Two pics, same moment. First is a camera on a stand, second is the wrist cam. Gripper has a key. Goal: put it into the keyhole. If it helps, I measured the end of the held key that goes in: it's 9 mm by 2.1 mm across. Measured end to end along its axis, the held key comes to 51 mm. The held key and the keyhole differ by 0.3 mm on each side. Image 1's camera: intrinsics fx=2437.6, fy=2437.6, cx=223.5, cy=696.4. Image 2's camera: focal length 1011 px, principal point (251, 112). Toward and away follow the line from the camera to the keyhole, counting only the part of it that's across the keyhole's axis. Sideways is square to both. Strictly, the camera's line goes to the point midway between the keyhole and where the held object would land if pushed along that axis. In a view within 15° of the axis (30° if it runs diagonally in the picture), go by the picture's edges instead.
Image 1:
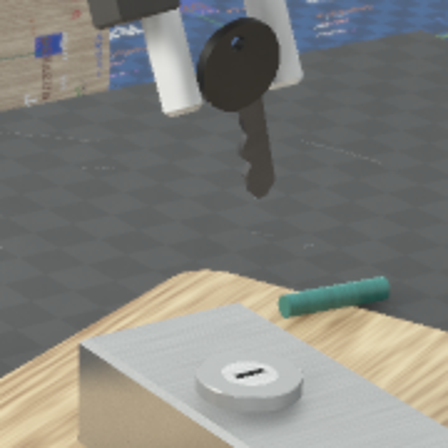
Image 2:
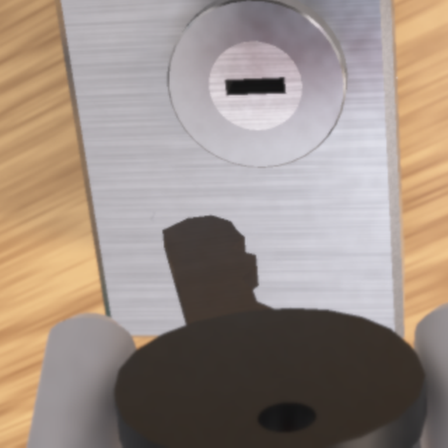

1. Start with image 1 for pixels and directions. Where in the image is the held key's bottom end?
(260, 195)
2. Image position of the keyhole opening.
(249, 373)
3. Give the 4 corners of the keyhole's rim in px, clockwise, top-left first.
(232, 375), (261, 368), (267, 371), (238, 379)
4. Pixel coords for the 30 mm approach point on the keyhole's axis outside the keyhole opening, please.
(255, 268)
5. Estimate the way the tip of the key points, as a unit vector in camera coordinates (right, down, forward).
[0.14, 0.64, 0.75]
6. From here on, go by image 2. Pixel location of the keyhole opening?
(255, 86)
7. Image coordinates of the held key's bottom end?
(200, 225)
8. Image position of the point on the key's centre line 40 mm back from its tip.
(269, 391)
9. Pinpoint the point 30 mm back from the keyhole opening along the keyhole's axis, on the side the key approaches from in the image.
(225, 162)
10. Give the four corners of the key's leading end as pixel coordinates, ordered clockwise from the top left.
(187, 218), (211, 214), (213, 232), (189, 235)
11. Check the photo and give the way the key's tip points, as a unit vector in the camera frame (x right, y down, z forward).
[-0.18, -0.20, 0.96]
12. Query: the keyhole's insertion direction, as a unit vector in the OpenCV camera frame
[0.14, -0.36, 0.92]
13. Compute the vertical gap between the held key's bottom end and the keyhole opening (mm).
51 mm
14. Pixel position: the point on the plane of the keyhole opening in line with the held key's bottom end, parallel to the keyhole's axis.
(258, 77)
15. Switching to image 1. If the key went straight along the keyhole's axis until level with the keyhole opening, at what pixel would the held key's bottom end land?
(250, 376)
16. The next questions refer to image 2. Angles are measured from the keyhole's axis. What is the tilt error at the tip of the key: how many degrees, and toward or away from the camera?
15° away from the camera
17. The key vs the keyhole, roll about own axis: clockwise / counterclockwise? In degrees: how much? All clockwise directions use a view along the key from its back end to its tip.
Clockwise, 1°
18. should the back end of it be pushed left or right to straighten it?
left
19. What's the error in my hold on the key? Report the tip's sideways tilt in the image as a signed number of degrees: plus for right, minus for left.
-13°
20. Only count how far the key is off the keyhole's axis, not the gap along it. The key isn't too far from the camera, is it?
No, it isn't.
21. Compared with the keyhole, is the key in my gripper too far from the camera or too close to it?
It's too close to the camera.
